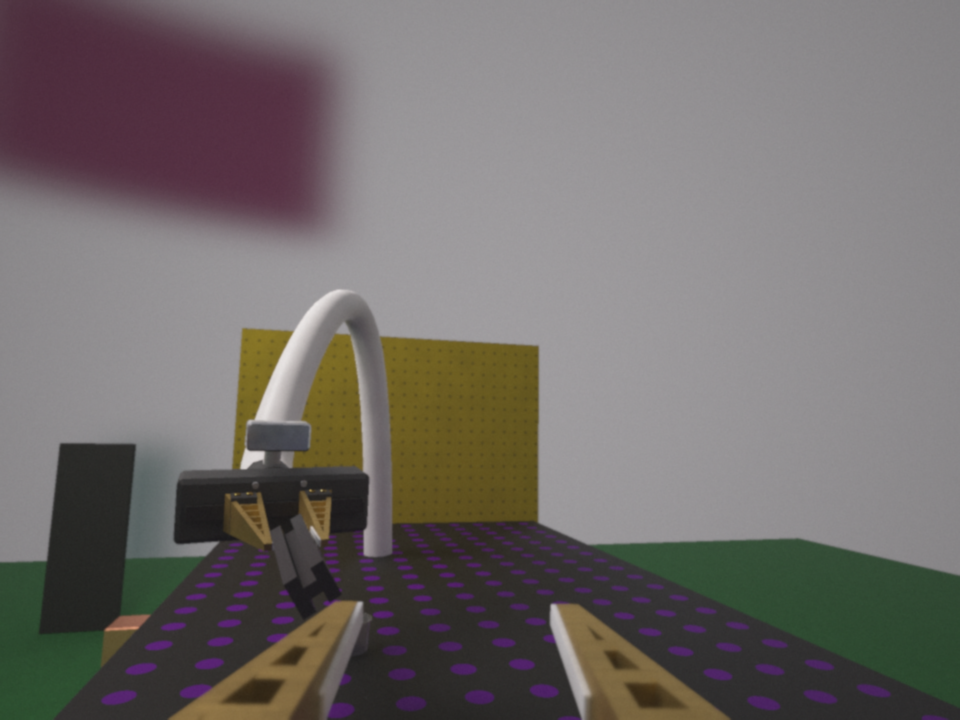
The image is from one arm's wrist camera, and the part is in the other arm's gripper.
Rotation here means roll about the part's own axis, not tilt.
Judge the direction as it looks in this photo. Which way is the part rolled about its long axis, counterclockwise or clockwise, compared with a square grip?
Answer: counterclockwise
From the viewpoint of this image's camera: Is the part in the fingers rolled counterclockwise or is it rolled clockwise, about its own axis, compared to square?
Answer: counterclockwise
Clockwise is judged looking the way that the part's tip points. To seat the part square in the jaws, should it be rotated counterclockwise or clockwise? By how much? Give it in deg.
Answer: counterclockwise, 30°
